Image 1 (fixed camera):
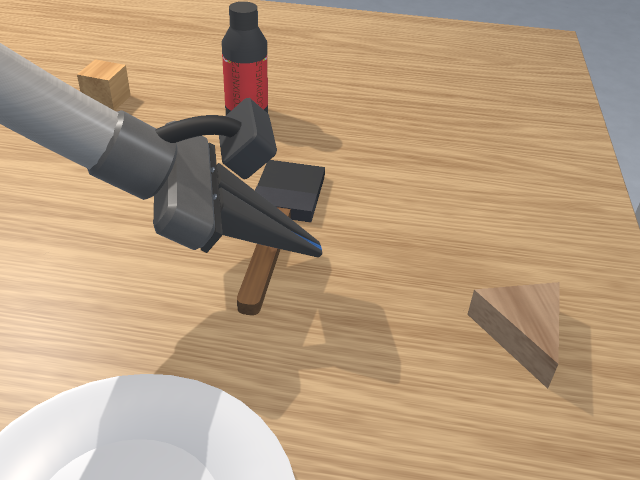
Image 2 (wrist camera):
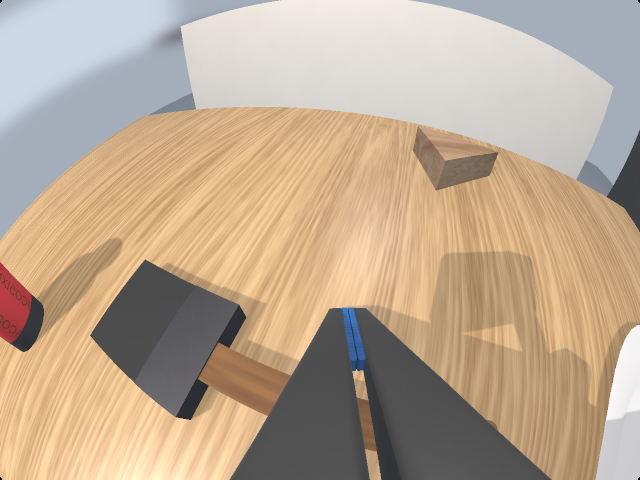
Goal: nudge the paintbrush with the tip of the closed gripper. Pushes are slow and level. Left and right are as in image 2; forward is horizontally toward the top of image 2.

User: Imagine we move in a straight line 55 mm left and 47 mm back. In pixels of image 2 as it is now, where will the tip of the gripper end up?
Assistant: (207, 413)

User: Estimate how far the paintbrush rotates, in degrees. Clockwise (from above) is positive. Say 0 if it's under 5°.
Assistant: 29
